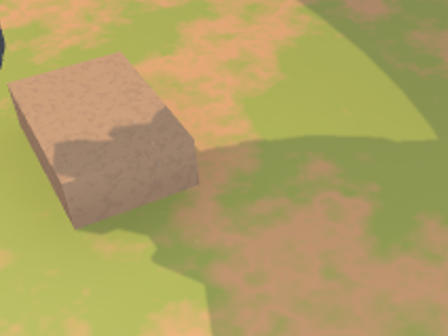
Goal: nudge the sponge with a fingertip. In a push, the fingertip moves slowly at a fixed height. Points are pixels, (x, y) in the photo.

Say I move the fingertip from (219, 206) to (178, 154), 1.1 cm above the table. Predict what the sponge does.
It slides, and turns counterclockwise by about 15° (seen from above).
